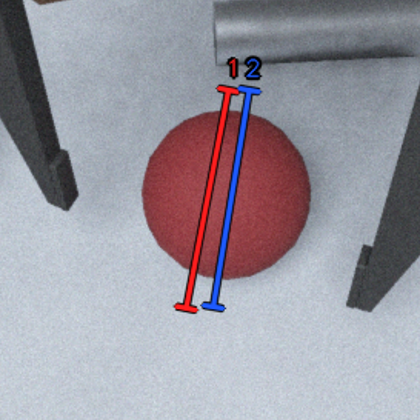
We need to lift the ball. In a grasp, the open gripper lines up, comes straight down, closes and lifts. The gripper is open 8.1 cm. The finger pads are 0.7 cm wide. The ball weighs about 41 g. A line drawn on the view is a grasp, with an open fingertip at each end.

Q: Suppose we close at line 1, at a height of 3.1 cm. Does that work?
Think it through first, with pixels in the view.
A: Open fingertips: (186, 308) and (228, 90)
Way in: clear.
The fingers overlap it by 2.0 cm from their tips.
Width at the pads: 4.8 cm
Once gripped, the pads press on it about 10° from head-on.
Weight: about 41 g
Center of mass: (226, 193), 0.5 cm horizontally from the middle of where it's gripped
The pads can hold that.
Answer: Yes
